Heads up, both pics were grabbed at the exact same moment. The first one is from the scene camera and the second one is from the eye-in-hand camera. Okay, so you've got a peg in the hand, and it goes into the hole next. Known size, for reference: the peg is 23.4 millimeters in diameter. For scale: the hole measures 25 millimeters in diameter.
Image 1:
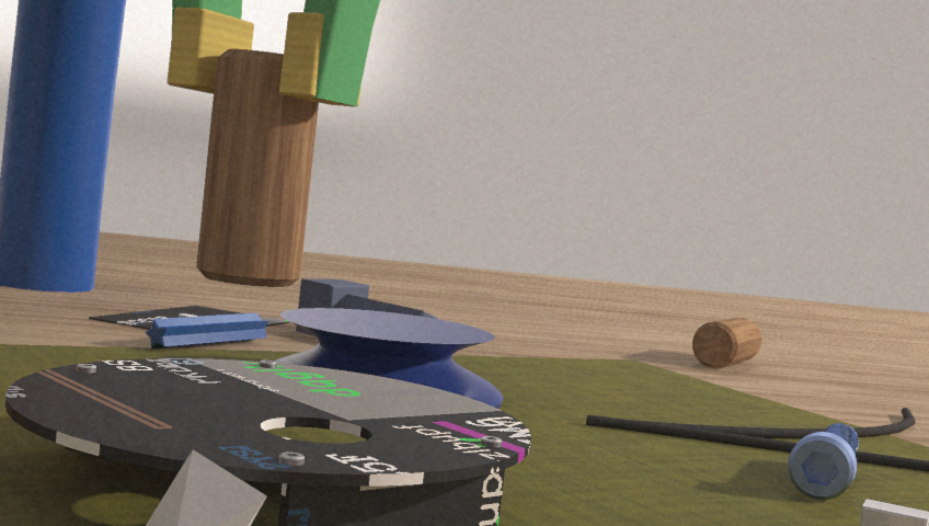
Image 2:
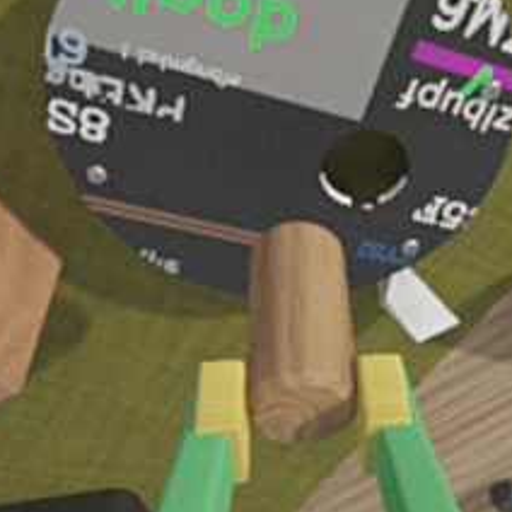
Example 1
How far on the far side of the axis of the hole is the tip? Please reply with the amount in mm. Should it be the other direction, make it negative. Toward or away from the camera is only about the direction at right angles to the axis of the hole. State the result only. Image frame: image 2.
+3
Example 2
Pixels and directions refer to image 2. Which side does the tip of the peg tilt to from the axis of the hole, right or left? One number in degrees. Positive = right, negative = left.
0
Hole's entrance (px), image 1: (316, 429)
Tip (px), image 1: (247, 280)
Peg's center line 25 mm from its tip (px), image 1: (259, 171)
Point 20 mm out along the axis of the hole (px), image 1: (326, 341)
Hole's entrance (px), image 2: (365, 169)
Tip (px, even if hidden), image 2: (296, 254)
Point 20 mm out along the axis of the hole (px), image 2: (372, 211)
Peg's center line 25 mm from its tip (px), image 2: (299, 325)
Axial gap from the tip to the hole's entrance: 31 mm
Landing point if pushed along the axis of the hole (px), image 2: (294, 184)
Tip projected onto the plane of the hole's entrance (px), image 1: (234, 414)
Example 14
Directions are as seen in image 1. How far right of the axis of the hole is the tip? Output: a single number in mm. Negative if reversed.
-19
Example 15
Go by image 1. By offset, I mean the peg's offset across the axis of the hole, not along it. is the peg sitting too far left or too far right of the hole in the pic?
too far left
